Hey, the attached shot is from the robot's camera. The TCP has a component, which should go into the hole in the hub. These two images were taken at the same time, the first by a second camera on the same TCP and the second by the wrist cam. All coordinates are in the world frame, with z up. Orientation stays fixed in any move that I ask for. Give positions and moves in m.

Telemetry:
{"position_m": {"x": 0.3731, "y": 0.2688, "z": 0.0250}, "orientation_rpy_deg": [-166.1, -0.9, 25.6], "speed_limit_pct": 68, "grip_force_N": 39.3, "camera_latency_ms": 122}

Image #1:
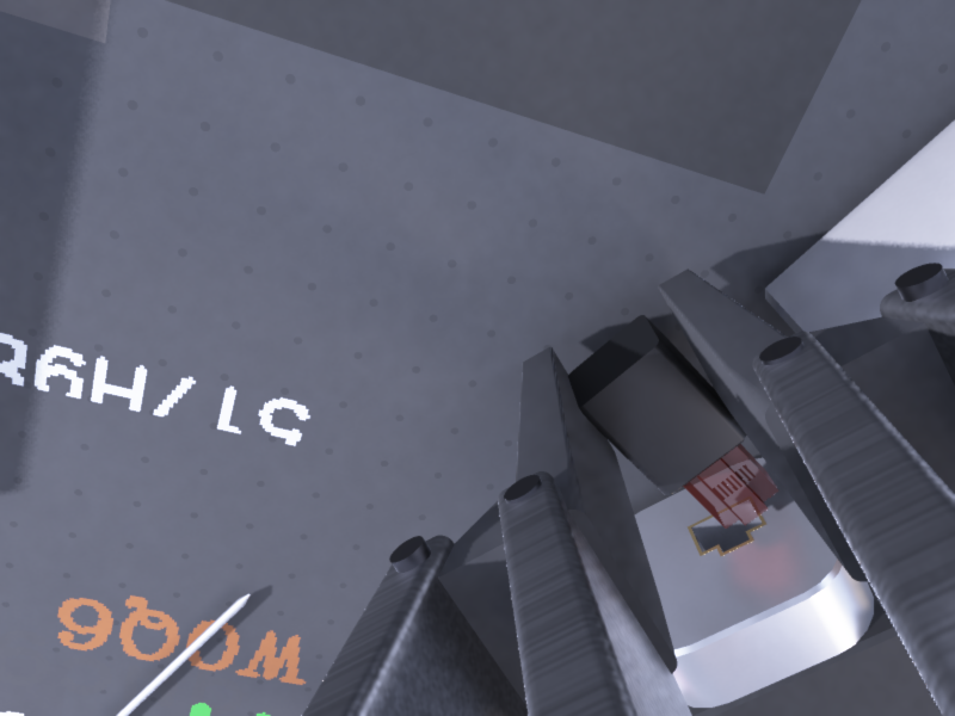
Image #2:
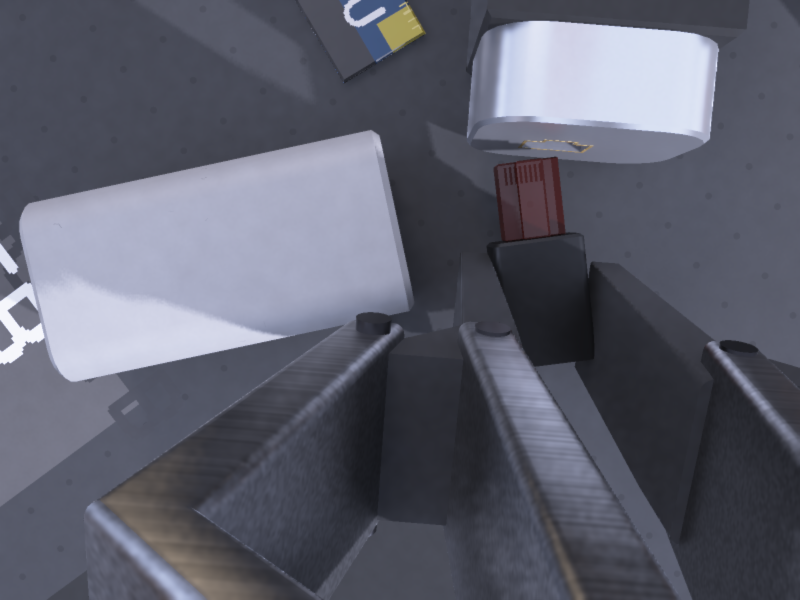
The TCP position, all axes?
{"x": 0.3731, "y": 0.2688, "z": 0.0250}
